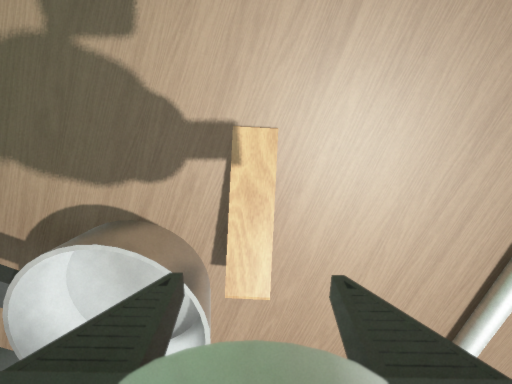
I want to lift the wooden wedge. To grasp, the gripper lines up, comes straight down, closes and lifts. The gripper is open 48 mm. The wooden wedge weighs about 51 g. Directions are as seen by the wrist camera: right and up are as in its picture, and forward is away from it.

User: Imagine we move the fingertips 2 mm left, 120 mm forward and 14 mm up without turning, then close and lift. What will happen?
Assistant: It's held firmly, and lifts cleanly.

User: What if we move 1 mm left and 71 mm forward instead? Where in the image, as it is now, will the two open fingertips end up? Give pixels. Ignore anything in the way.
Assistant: (211, 245) and (297, 247)

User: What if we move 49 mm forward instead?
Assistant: (207, 253) and (305, 255)

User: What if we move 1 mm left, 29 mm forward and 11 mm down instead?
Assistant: (198, 290) and (311, 291)

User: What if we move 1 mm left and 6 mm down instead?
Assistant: (180, 302) and (326, 305)

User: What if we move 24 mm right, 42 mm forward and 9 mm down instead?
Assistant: (257, 276) and (361, 277)

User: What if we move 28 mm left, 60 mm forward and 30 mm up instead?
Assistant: (157, 192) and (249, 193)

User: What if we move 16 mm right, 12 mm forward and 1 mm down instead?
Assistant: (233, 278) and (364, 280)

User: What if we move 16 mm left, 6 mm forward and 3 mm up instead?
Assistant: (143, 270) and (281, 272)
